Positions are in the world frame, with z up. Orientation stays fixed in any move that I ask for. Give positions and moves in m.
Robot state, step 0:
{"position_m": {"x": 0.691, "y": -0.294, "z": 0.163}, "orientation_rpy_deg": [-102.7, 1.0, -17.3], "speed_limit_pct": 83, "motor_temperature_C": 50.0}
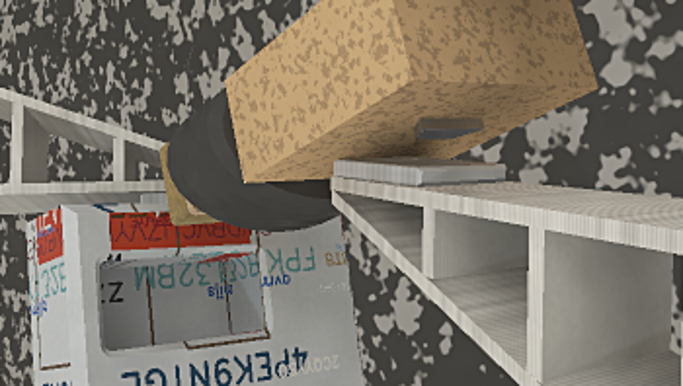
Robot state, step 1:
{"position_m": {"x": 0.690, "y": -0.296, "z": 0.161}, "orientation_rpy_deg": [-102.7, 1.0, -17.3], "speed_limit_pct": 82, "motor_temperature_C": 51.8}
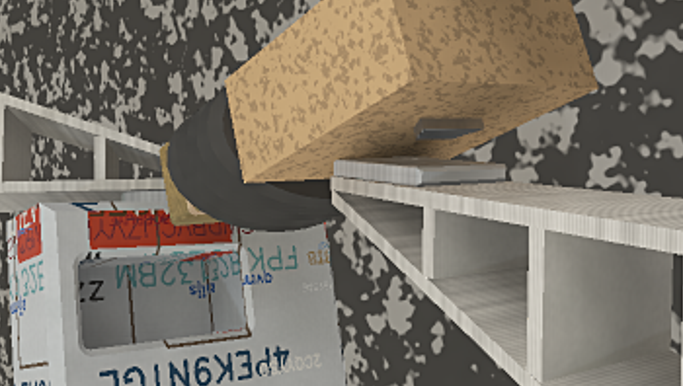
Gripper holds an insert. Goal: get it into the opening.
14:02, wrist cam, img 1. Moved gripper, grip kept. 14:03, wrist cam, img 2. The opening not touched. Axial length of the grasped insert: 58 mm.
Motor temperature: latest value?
51.8 C
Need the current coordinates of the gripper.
{"x": 0.690, "y": -0.296, "z": 0.161}
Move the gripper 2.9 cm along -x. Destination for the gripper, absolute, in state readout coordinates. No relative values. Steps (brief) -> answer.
Now at {"x": 0.690, "y": -0.296, "z": 0.161}
Move by {"x": -0.029, "y": 0.000, "z": 0.000}
x: 0.690 - 0.029 = 0.661
y: -0.296 + 0.000 = -0.296
z: 0.161 + 0.000 = 0.161
Final answer: {"x": 0.661, "y": -0.296, "z": 0.161}
